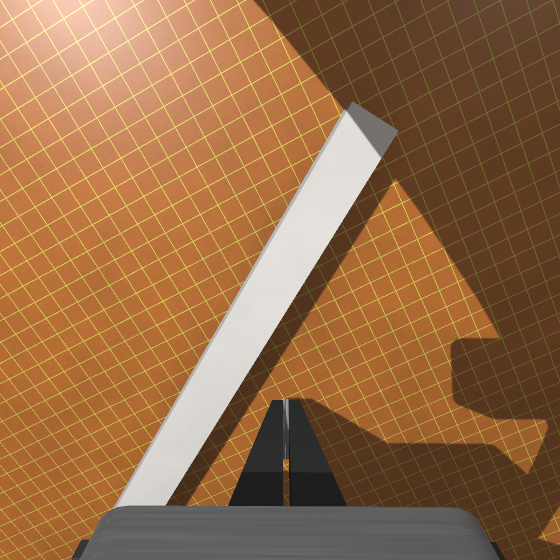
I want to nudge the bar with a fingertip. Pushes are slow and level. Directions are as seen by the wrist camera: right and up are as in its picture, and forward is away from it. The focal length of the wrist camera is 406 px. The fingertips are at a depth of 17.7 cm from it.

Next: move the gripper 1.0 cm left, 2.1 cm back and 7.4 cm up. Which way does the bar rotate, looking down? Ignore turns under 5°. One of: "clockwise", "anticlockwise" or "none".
anticlockwise

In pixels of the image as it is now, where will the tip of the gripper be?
[259, 237]

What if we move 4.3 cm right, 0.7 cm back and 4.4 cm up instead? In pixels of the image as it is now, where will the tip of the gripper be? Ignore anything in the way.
[387, 312]

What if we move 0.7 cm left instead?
[270, 412]
